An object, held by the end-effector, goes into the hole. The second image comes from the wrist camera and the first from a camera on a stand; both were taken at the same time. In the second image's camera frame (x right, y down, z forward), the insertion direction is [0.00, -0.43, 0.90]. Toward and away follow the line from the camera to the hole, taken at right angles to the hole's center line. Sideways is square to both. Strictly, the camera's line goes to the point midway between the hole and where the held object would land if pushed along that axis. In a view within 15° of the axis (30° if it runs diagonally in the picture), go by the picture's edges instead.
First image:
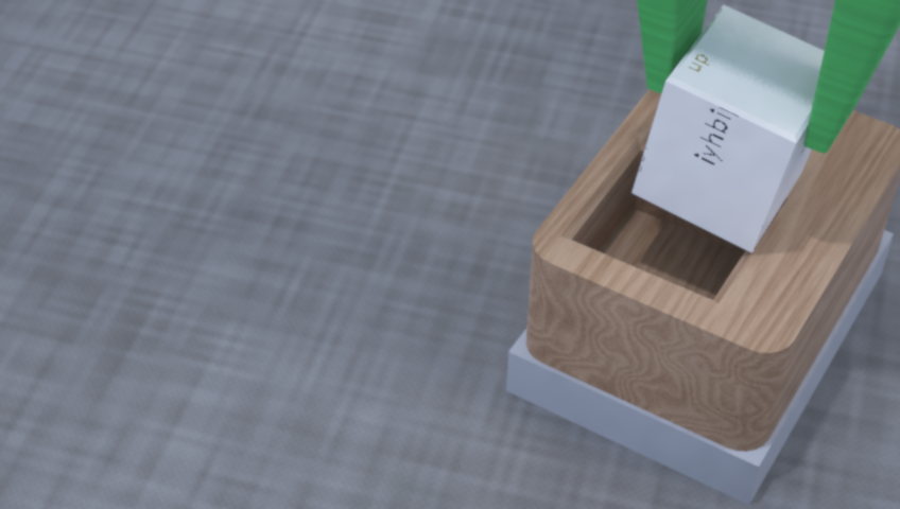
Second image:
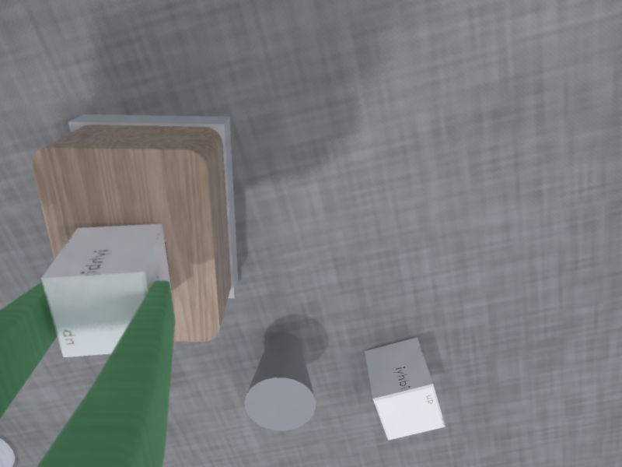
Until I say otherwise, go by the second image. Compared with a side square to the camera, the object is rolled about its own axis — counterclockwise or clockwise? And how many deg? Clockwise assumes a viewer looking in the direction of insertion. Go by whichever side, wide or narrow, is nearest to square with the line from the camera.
counterclockwise, 28.5 degrees
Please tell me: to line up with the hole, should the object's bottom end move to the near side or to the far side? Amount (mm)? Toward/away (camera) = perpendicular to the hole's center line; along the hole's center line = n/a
far side, 13.1 mm
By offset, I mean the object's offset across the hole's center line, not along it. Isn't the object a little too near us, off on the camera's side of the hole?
Yes
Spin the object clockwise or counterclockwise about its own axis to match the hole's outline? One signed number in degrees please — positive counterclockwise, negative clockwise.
-0.9
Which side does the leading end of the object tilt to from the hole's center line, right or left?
left
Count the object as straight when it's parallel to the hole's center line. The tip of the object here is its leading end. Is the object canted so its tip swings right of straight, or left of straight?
Left
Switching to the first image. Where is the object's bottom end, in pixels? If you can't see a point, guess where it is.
(717, 185)
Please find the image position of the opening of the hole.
(676, 215)
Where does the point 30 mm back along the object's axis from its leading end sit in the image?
(749, 97)
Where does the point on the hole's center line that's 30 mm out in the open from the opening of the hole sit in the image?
(691, 122)
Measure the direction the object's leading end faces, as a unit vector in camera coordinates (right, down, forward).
[-0.12, 0.64, 0.76]
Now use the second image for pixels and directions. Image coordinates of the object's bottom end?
(127, 260)
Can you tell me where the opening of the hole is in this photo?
(122, 284)
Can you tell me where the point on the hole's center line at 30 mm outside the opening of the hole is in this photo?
(93, 328)
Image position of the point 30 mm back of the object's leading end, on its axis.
(108, 302)
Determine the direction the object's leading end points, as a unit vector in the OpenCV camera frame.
[-0.12, -0.43, 0.90]
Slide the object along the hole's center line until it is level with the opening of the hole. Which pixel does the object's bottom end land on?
(129, 257)
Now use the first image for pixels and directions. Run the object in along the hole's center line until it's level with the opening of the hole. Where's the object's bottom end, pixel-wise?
(715, 191)
